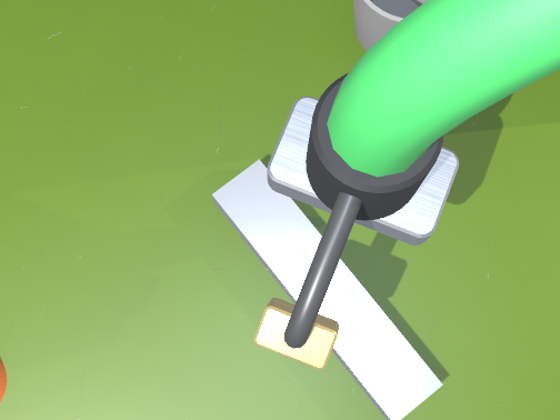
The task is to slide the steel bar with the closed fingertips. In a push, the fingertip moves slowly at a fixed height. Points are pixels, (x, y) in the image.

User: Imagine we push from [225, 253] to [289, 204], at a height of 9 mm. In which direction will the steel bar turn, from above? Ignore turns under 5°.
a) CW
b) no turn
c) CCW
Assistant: a

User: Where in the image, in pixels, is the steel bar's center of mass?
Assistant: [323, 289]

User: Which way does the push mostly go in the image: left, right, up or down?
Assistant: right
